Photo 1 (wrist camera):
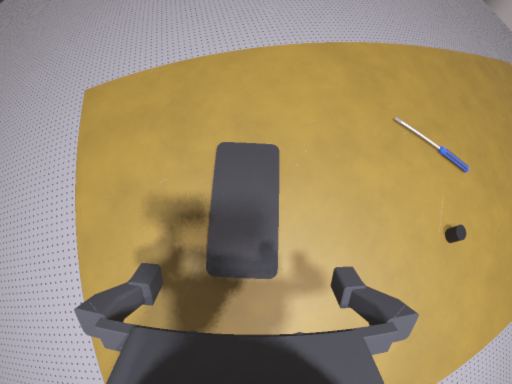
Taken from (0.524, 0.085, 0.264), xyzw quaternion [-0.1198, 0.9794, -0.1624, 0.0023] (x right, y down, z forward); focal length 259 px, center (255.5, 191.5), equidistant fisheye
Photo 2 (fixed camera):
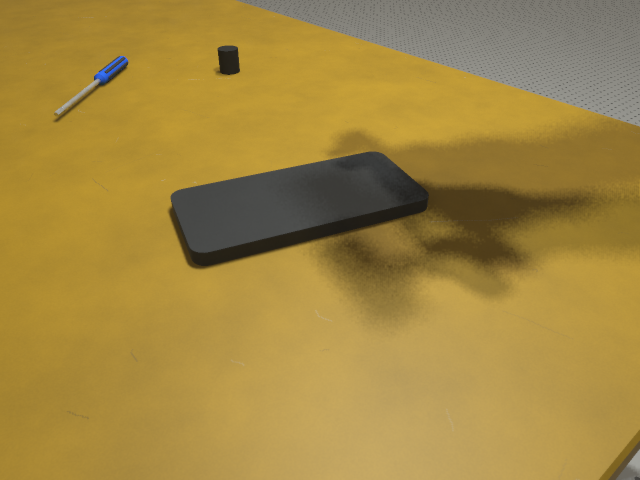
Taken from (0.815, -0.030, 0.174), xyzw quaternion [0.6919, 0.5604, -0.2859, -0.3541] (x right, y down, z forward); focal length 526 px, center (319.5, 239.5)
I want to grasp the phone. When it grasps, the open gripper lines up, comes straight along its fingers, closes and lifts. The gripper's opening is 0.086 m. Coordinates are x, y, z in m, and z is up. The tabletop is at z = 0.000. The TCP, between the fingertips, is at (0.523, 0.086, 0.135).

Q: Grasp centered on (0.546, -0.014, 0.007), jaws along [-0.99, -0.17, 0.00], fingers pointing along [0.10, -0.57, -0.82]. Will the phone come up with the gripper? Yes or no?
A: Yes
